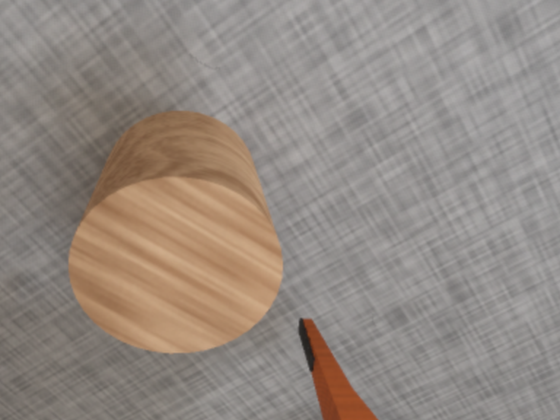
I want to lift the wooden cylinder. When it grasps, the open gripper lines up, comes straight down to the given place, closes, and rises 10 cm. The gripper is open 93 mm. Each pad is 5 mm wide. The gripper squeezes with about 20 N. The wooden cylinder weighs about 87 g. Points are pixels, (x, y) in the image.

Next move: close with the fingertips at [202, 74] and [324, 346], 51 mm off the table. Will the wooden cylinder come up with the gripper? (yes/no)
no
